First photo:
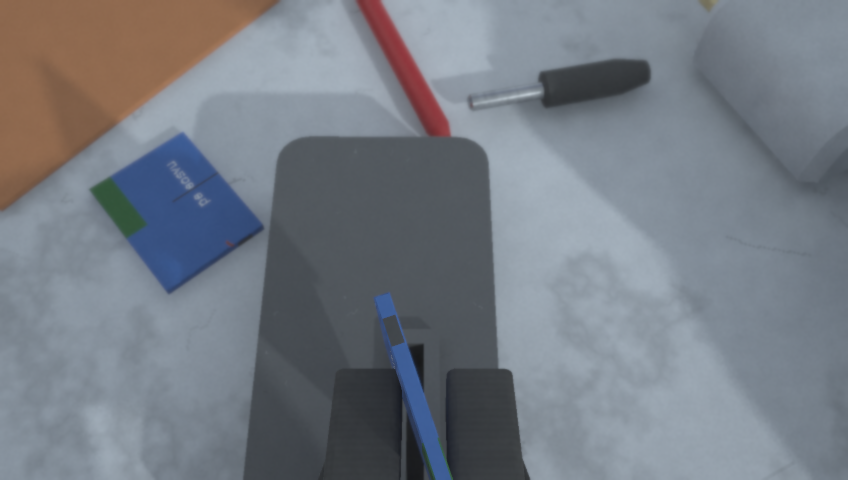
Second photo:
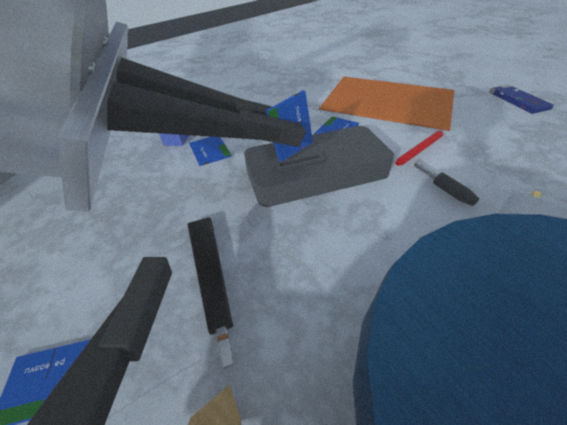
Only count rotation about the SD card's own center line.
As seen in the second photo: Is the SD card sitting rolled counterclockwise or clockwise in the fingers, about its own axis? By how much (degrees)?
Counterclockwise, 19 degrees
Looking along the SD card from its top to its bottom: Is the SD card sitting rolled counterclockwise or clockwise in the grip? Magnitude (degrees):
Counterclockwise, 19 degrees
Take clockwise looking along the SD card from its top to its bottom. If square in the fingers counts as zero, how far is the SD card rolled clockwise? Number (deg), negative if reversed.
-19
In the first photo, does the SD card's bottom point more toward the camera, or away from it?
Away
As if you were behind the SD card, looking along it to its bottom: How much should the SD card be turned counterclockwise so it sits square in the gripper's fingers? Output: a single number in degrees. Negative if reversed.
-19
